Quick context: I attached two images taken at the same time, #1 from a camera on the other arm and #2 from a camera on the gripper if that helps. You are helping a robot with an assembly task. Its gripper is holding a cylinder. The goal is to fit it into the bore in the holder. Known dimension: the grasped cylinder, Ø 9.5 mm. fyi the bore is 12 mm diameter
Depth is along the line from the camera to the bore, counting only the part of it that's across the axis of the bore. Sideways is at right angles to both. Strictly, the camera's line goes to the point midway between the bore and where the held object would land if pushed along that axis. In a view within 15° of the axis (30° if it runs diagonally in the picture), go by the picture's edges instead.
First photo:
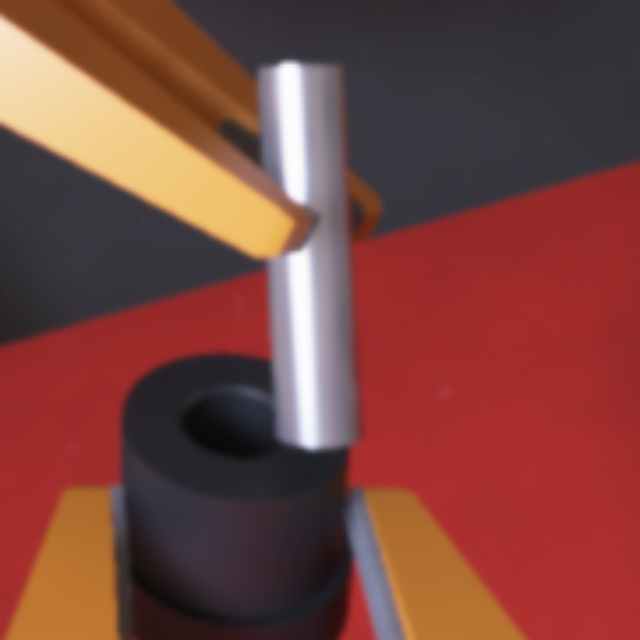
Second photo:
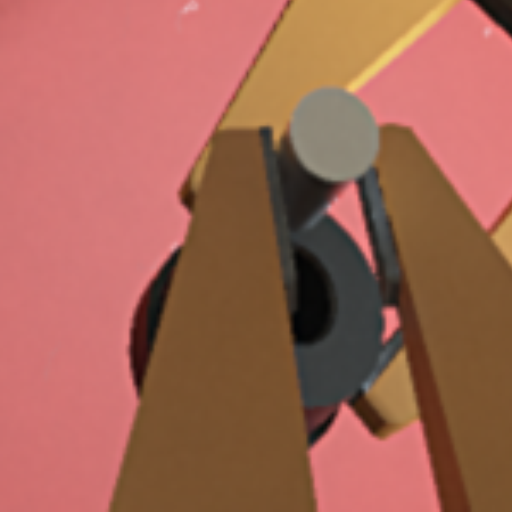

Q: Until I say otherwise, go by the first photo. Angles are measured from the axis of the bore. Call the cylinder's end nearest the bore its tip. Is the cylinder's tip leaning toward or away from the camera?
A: It's leaning toward the camera.
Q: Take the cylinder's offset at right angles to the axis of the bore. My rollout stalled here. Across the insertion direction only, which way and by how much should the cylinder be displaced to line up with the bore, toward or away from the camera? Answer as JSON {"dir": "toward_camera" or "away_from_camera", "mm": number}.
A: {"dir": "away_from_camera", "mm": 6}
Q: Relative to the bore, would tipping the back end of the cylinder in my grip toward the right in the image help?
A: Yes
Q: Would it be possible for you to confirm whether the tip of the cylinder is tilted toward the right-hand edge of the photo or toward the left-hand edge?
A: It is tilted toward the right-hand edge.
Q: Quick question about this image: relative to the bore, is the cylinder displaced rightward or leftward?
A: It's displaced rightward.
